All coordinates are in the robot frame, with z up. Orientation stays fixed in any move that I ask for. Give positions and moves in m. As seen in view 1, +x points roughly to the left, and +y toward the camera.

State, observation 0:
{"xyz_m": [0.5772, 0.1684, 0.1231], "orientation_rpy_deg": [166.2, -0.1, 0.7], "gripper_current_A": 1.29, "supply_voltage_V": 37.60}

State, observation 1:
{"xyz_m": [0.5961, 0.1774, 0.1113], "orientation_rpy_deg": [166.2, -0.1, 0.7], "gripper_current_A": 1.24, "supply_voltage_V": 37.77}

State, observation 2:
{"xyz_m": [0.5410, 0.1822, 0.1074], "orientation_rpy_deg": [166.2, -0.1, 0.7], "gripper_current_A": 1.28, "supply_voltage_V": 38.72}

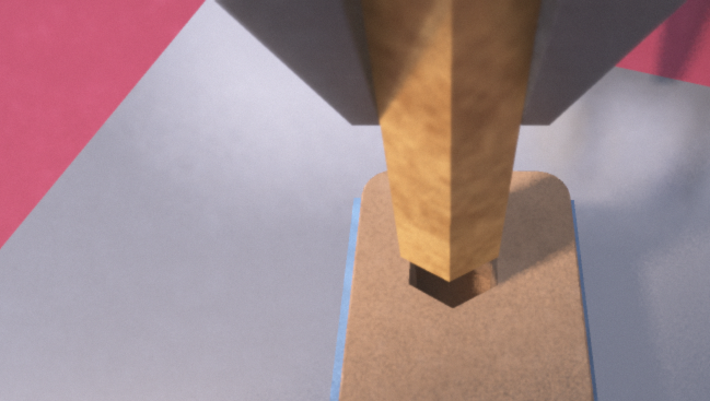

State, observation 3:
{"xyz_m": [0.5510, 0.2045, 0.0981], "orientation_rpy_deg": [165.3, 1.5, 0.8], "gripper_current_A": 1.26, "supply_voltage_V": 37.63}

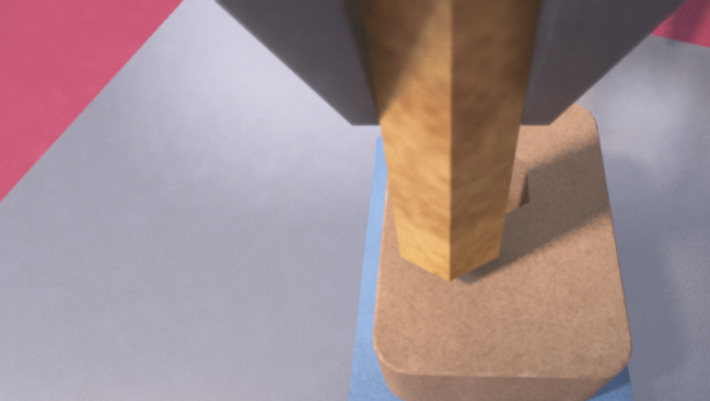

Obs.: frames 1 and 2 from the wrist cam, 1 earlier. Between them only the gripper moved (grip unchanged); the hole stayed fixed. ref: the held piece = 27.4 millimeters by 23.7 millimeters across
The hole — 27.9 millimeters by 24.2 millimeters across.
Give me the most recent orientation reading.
[165.3, 1.5, 0.8]
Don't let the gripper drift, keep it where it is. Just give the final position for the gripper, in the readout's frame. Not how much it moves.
[0.5510, 0.2045, 0.0981]
